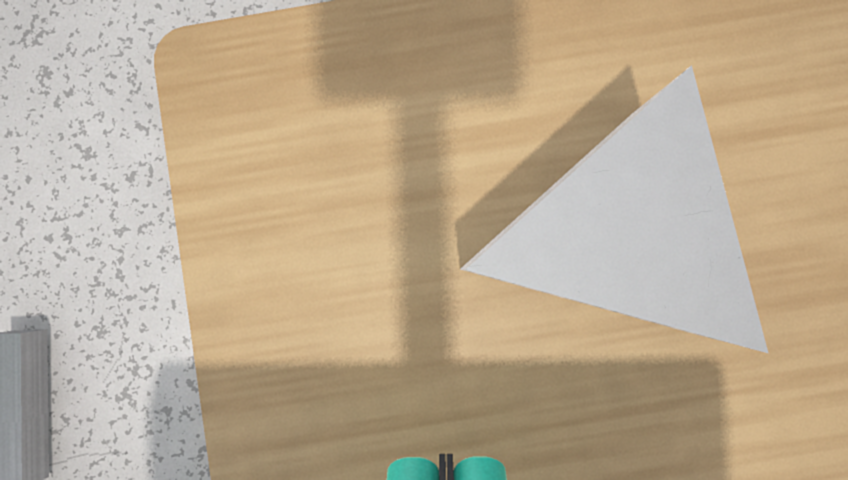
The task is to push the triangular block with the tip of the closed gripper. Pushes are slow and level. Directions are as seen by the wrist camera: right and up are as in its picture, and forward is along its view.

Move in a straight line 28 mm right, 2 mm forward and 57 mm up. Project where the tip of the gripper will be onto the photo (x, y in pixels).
(567, 216)

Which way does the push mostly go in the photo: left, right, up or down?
up

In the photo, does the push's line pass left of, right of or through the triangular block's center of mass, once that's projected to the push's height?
Left of it

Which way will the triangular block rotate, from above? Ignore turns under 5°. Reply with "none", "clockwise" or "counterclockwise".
clockwise

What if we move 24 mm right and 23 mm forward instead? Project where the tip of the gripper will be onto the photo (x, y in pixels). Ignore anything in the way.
(534, 433)

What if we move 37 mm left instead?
(283, 467)

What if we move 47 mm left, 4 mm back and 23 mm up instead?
(235, 367)

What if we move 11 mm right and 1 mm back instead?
(496, 469)
